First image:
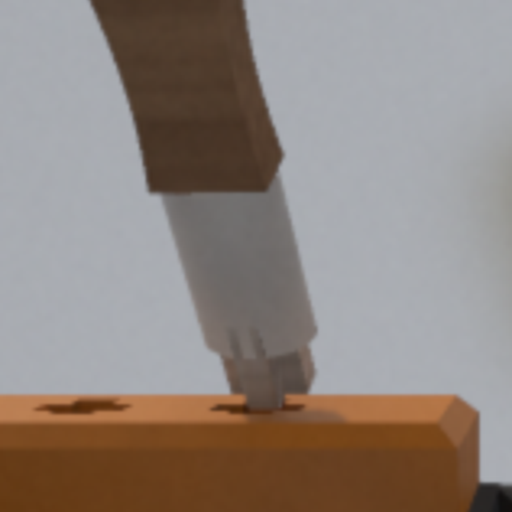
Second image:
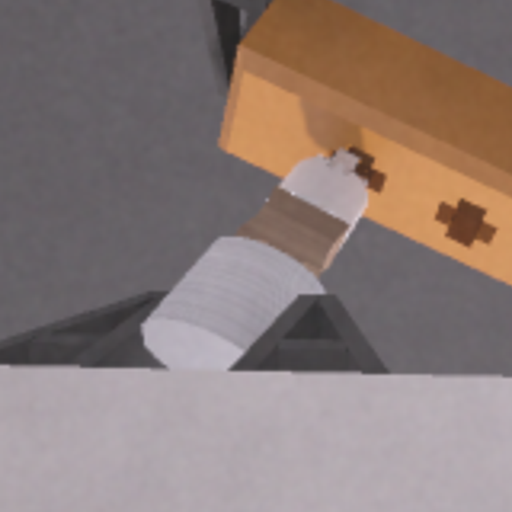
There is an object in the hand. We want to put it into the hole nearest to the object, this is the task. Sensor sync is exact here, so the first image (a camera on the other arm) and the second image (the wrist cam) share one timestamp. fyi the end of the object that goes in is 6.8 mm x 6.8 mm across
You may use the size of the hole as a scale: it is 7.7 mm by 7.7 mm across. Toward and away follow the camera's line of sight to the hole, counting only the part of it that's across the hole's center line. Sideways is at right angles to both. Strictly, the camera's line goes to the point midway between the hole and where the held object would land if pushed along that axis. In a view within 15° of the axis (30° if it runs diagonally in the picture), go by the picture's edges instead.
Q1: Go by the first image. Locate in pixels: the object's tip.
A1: [274, 385]
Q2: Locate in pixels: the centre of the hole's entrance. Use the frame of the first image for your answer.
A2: [258, 407]
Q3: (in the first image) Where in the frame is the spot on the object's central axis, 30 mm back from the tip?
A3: [183, 47]
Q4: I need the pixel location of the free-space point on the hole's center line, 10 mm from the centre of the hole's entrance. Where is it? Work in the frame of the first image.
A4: [252, 288]
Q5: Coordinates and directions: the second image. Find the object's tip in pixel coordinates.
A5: [338, 175]
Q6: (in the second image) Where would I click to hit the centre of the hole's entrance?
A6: [355, 171]
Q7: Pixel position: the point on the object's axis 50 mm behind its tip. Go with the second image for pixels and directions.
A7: [228, 328]
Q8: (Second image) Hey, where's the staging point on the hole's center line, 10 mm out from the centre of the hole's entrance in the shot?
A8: [322, 224]
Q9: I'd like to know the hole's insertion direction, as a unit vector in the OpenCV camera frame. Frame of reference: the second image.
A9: [0.27, -0.69, 0.67]
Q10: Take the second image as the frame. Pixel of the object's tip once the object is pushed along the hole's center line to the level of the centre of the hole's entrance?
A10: [344, 166]
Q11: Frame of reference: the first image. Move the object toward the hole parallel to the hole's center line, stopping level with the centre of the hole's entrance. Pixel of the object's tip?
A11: [275, 406]
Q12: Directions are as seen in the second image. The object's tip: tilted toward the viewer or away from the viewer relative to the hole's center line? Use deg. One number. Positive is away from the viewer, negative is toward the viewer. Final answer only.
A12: 28.7
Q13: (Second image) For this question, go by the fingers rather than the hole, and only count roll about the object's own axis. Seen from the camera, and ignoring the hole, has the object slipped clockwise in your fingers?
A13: Yes
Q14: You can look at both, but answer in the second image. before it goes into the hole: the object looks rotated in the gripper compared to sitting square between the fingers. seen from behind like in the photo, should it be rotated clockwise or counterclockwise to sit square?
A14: counterclockwise
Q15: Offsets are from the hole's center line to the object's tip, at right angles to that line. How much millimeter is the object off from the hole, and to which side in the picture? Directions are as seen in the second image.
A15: 1 mm to the left
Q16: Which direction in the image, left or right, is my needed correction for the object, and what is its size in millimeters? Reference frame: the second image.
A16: Right, 1 mm
